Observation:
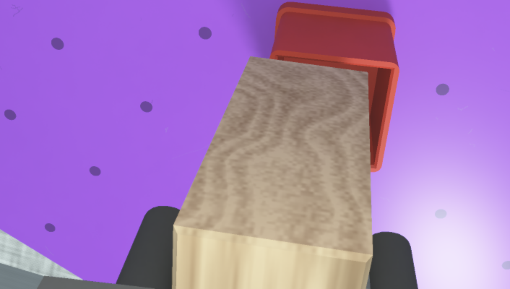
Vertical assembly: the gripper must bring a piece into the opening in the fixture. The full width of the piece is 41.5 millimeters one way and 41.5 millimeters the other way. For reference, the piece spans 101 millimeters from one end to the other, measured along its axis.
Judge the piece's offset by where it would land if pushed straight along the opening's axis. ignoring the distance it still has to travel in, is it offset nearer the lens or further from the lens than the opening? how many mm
nearer the lens, 5 mm
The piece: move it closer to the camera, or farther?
Farther
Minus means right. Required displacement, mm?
-10 mm
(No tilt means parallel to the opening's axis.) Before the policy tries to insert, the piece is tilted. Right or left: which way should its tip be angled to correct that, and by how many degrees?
Left, 2 degrees
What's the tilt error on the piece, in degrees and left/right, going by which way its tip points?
2° right
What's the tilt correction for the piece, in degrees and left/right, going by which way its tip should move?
2° left
